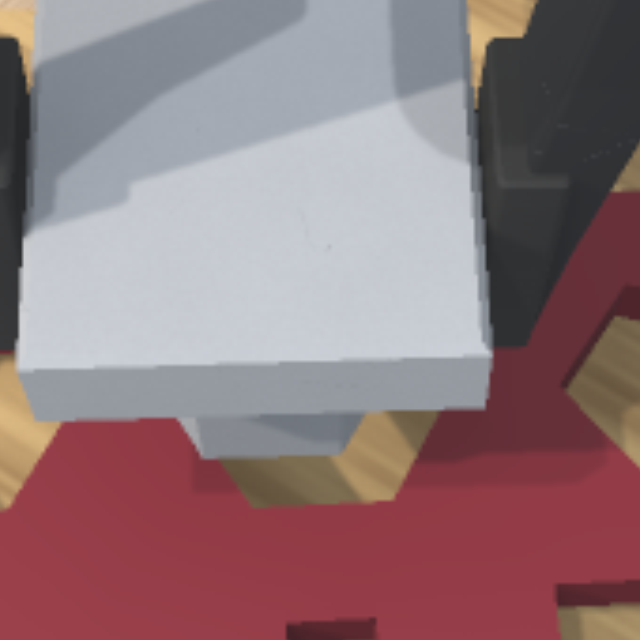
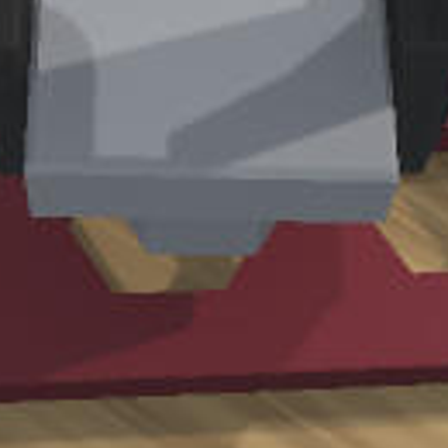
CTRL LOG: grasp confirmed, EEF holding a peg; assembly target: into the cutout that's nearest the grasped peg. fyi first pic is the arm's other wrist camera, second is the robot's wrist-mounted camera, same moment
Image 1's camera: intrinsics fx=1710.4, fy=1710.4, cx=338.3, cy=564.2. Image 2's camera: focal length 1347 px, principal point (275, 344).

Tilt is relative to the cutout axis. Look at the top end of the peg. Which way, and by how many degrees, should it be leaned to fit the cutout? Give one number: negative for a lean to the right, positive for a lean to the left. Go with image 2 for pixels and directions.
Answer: +2°

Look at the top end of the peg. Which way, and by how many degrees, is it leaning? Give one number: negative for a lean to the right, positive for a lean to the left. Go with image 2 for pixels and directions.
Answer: -2°

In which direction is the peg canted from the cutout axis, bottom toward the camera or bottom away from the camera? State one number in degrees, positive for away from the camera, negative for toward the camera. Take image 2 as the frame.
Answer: 0

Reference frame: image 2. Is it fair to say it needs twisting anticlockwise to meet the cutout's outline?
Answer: Yes

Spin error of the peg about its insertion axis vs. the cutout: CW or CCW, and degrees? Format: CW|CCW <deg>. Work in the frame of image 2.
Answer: CW 2
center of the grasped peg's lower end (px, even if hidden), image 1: (271, 357)
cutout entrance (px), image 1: (315, 397)
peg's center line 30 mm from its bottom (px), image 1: (257, 210)
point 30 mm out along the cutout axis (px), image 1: (317, 262)
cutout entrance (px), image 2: (166, 207)
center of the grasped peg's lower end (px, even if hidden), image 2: (200, 177)
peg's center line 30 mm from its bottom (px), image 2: (209, 59)
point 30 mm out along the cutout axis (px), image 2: (162, 99)
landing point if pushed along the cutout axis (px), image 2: (200, 208)
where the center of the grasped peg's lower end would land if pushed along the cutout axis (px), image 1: (272, 396)
